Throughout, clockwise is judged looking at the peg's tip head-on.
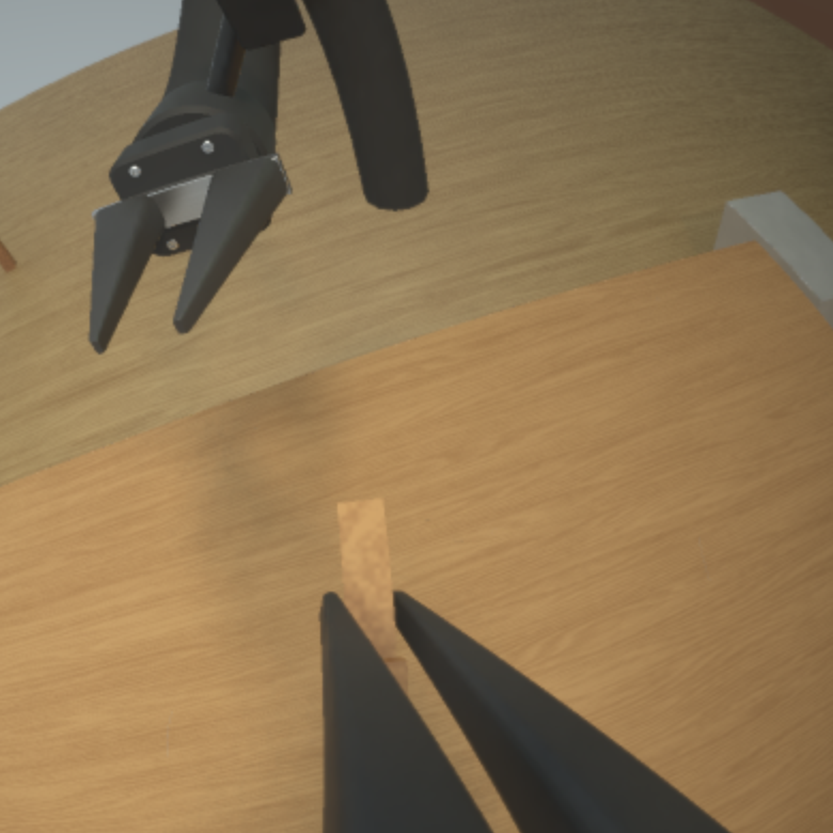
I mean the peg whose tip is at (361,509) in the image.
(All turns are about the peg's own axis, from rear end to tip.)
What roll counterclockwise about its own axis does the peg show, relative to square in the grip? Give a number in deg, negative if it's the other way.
-25
